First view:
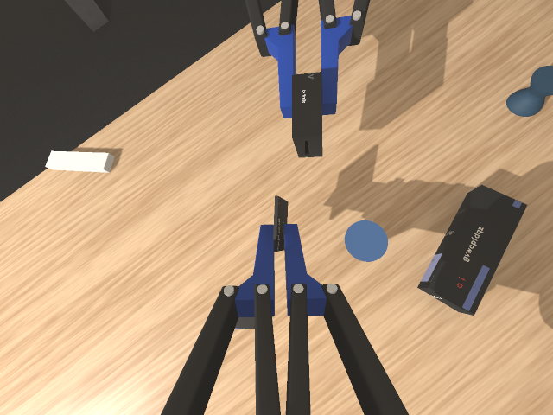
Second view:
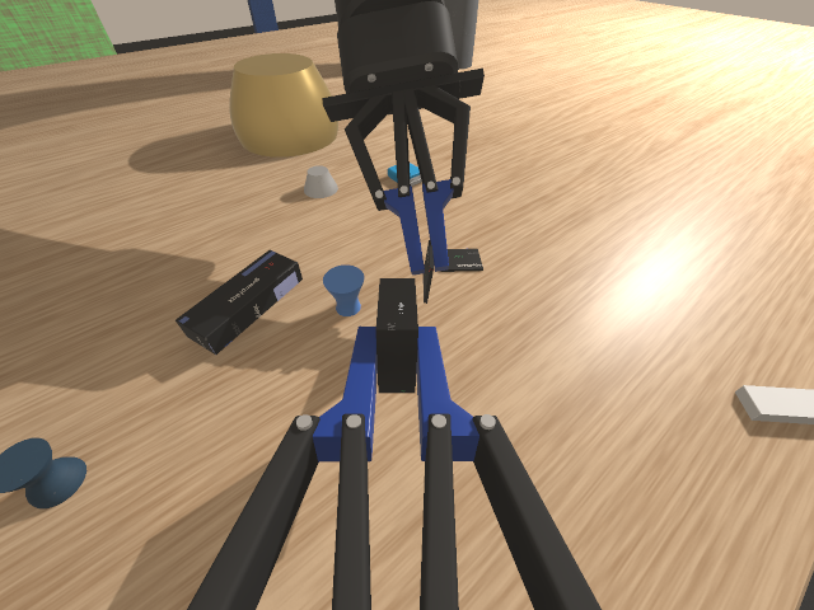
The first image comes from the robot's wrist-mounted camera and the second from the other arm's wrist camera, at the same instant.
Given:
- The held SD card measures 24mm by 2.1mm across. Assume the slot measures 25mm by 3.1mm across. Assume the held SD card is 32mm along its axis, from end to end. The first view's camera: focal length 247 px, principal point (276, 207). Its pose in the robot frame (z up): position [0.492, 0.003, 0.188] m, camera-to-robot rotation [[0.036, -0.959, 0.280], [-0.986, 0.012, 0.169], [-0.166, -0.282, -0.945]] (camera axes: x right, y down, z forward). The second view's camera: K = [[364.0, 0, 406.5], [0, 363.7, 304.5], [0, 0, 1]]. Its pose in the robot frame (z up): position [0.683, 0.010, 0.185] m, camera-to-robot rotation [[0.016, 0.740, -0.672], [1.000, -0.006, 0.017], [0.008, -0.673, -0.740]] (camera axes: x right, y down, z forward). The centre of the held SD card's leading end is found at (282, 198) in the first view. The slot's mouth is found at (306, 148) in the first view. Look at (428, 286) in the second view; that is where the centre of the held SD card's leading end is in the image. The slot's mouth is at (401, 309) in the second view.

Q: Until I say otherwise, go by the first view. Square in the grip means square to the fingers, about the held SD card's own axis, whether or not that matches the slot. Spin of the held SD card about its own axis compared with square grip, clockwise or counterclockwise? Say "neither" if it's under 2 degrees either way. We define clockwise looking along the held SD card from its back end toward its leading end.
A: counterclockwise
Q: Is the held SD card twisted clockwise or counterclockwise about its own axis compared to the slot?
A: counterclockwise
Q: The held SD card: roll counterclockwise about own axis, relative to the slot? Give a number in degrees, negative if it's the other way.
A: 5
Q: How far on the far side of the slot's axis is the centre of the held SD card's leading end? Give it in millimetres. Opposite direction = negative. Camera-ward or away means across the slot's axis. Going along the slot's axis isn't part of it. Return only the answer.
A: 7.9
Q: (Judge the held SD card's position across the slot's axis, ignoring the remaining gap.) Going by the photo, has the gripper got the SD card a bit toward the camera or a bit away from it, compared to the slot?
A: A bit away from the camera, 7.9 mm.
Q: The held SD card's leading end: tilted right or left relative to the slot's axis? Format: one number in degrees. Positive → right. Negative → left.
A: 2
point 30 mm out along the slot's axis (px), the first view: (306, 198)
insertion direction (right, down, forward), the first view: [0.00, -1.00, 0.10]
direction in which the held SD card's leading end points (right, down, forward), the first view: [0.04, -0.99, 0.10]
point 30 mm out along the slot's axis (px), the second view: (400, 276)
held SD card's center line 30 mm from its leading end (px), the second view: (427, 259)
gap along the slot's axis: 29.2 mm
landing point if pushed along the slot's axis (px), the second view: (432, 319)
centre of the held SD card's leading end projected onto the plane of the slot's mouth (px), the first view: (282, 153)
